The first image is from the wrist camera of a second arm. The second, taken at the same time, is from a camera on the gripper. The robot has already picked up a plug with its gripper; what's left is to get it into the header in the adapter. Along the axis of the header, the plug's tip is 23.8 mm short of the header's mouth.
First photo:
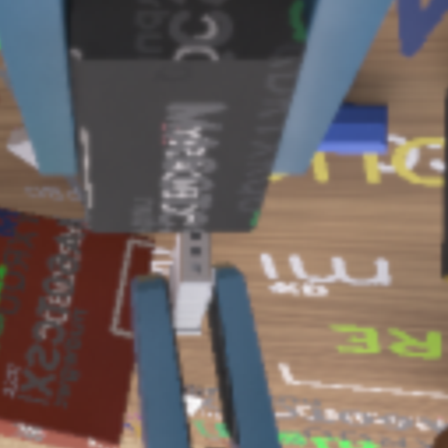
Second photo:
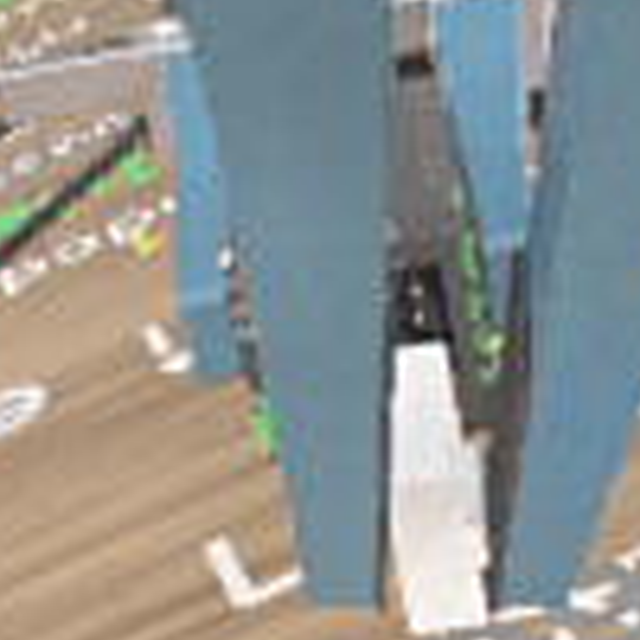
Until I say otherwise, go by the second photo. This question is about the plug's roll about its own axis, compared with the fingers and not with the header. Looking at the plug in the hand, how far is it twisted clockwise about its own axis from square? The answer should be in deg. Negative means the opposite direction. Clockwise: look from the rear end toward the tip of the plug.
-11
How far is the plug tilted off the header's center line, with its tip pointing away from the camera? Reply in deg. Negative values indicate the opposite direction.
-1
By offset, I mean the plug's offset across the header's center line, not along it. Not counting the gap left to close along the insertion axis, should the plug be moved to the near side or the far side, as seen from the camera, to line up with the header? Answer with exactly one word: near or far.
far
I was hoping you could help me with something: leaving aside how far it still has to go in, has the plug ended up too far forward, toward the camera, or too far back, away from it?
forward
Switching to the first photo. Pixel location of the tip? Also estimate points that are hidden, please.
(195, 251)
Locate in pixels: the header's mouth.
(209, 173)
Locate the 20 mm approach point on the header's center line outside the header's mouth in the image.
(200, 228)
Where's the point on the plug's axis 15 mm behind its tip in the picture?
(188, 282)
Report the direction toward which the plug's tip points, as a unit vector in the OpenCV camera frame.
[0.00, -0.46, -0.89]
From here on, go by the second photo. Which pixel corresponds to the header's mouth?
(421, 324)
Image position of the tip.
(423, 406)
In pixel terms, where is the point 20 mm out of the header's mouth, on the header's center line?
(432, 413)
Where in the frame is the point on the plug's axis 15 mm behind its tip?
(430, 491)
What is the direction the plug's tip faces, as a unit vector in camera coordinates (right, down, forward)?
[0.01, -0.54, 0.84]
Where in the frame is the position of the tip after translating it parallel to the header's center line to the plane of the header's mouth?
(410, 300)
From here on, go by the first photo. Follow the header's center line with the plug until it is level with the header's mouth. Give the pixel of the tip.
(205, 189)
